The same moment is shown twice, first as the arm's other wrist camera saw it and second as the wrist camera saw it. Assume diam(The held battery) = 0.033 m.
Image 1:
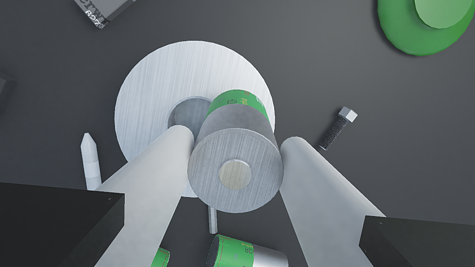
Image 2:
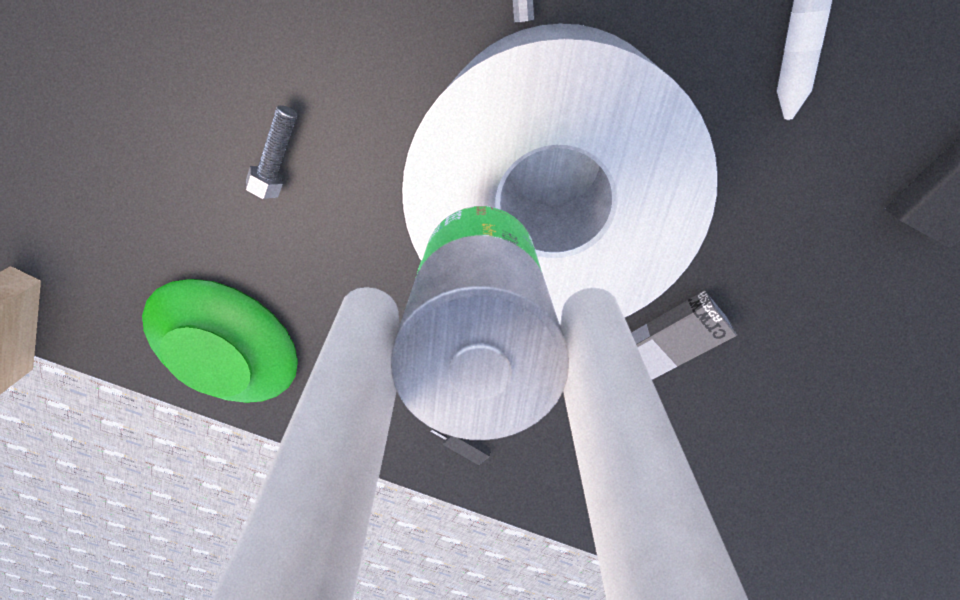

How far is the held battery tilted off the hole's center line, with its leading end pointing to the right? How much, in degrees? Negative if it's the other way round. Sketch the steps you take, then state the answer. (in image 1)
Leading end at (236, 118)
50 mm back along its center line: (235, 159)
If it were straight, that would be at (253, 138)
The difference has a component of 16.7 px to the left
At about 2.64 px/mm, that's 16.7 / 2.64 = 6.3 mm
Its rear end leans asin(6.3 / 50) = 7° that way, so its leading end points to the right
Answer: 7

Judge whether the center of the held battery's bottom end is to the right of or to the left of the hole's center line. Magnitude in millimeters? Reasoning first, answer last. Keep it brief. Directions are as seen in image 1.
Leading end at (236, 118), hole at (196, 127)
Gap along the axis ≈ 20.1 mm
Pushed straight in, it lands at (233, 114)
Its miss has a component of 36.8 px to the right
Scale that way ≈ 1.62 px/mm
Offset = 36.8 / 1.62 = 22.7 mm
Answer: right, 22.7 mm

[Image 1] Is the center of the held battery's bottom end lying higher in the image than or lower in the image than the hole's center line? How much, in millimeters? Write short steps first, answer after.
Leading end at (236, 118), hole at (196, 127)
Gap along the axis ≈ 20.1 mm
Pushed straight in, it lands at (233, 114)
Its miss has a component of 12.3 px toward the top of the picture
Scale that way ≈ 1.59 px/mm
Offset = 12.3 / 1.59 = 7.7 mm
Answer: higher, 7.7 mm

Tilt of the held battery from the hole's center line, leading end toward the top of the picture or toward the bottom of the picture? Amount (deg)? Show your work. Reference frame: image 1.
Leading end at (236, 118)
50 mm back along its center line: (235, 159)
If it were straight, that would be at (253, 138)
The difference has a component of 20.8 px toward the bottom of the picture
At about 2.58 px/mm, that's 20.8 / 2.58 = 8.1 mm
Its rear end leans asin(8.1 / 50) = 9° that way, so its leading end points toward the top of the picture
Answer: up, 9°
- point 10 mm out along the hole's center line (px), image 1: (196, 130)
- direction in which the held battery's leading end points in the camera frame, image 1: [0.01, -0.36, 0.93]
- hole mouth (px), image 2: (555, 205)
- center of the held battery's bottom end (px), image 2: (480, 260)
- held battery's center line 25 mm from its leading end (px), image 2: (480, 293)
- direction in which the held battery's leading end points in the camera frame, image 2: [0.00, -0.41, 0.91]
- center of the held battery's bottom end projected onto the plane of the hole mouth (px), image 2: (486, 230)
